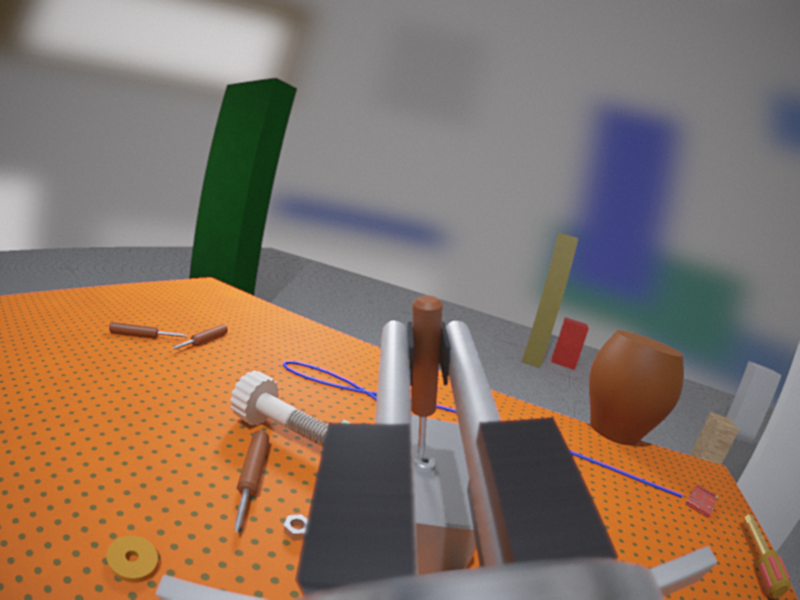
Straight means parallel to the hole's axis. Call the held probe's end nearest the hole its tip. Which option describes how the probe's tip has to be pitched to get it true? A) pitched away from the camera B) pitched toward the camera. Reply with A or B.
B

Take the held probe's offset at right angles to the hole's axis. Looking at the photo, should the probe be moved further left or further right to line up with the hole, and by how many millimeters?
Further right, 2.6 mm

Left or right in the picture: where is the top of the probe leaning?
Left
